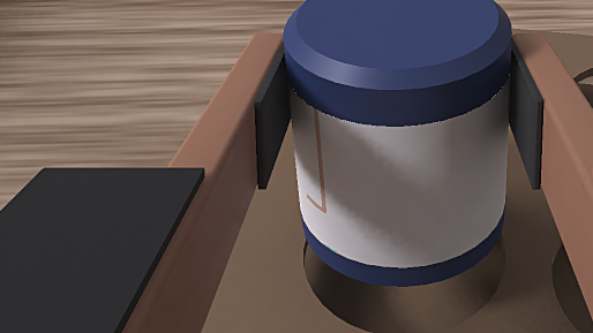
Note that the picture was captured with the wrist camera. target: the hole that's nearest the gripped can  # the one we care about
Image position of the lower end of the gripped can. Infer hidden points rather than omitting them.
x=403, y=220
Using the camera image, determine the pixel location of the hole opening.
x=404, y=249
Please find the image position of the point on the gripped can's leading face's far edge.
x=402, y=165
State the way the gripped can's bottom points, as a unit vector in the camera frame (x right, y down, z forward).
[0.03, 0.87, 0.49]
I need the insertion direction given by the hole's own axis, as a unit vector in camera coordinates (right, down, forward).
[0.01, 0.82, 0.58]
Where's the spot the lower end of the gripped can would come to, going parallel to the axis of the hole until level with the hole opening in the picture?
x=403, y=250
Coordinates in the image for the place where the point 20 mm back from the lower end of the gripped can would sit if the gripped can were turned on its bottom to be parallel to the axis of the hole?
x=402, y=133
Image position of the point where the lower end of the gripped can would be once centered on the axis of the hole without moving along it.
x=404, y=219
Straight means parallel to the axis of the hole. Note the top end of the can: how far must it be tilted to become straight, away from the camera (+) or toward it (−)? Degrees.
-6°
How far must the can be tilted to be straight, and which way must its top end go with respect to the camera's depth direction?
6 degrees, top end toward the camera
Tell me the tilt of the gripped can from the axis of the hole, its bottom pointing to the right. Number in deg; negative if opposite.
1
